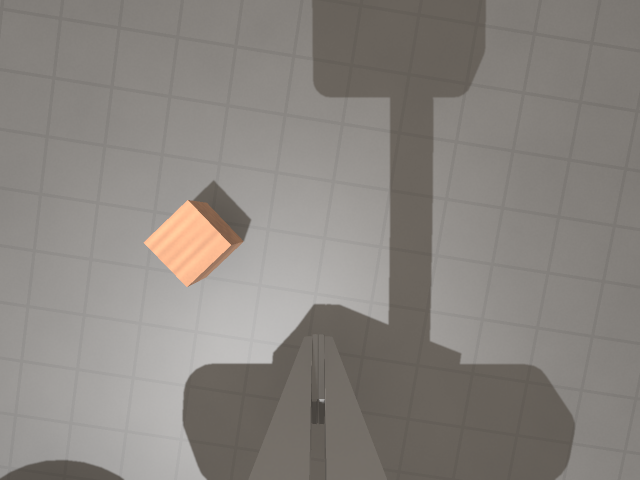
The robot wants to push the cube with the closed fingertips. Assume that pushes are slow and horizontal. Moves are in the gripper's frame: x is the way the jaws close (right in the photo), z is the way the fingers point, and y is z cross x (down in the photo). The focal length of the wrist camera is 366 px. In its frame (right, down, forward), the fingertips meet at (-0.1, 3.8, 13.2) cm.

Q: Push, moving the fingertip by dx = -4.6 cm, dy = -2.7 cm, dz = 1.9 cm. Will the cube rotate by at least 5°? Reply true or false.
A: true

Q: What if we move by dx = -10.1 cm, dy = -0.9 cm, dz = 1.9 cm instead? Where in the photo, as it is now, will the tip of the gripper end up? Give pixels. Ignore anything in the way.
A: (55, 288)

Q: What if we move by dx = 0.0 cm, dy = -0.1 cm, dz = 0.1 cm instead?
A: (318, 341)
